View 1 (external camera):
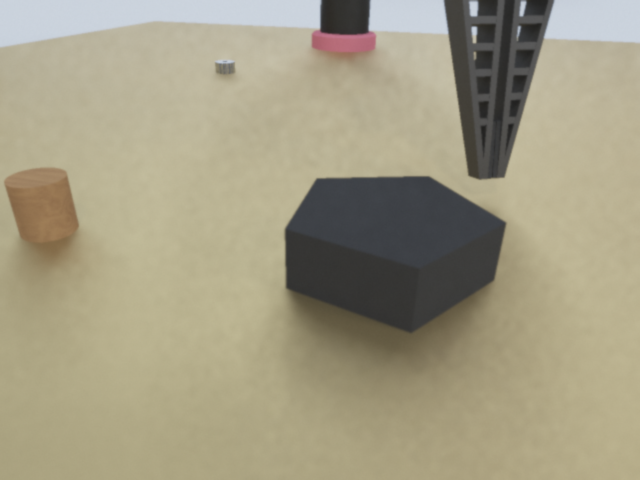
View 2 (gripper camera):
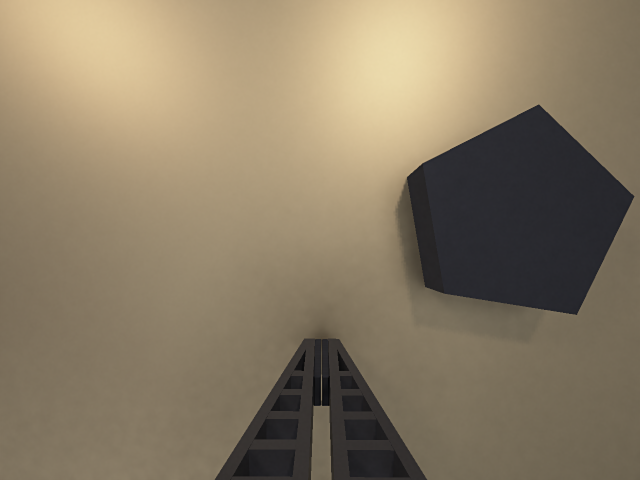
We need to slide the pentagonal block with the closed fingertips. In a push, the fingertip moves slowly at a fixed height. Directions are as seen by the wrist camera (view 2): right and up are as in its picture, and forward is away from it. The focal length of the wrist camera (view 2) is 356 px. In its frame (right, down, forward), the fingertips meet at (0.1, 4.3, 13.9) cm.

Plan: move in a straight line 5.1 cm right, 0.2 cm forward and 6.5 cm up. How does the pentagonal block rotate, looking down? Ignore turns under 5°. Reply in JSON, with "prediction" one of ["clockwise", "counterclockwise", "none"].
{"prediction": "clockwise"}

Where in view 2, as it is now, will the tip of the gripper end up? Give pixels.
(450, 185)

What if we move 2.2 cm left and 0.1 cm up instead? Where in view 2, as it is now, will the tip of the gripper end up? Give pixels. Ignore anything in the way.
(265, 347)
